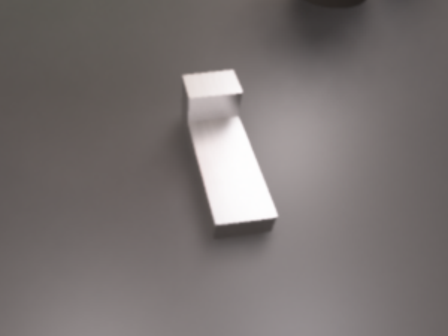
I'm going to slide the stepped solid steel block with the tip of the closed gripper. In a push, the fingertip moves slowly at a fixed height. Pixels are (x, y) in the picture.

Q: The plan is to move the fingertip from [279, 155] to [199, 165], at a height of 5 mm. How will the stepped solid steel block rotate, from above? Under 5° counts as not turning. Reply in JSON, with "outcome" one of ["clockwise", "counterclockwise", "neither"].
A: {"outcome": "clockwise"}
